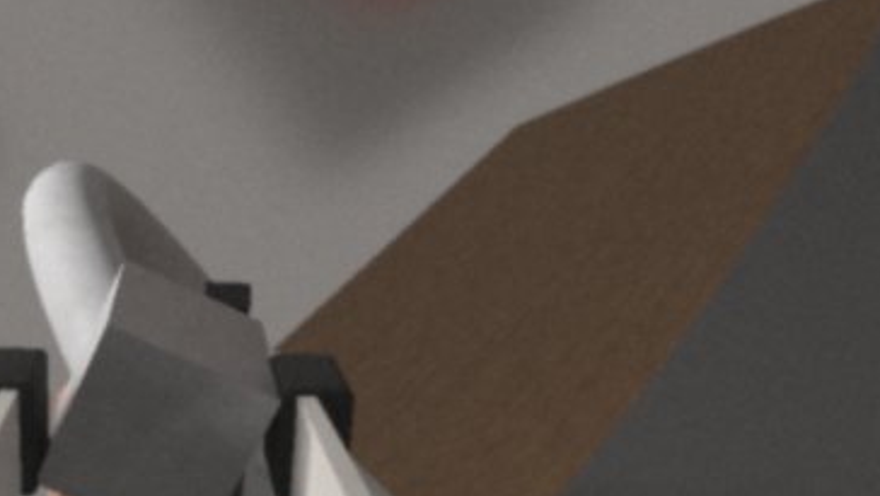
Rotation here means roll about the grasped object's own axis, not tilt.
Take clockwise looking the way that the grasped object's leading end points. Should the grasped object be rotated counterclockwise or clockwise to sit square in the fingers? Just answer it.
Counterclockwise

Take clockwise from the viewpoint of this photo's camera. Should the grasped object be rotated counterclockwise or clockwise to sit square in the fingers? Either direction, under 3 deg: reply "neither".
Counterclockwise
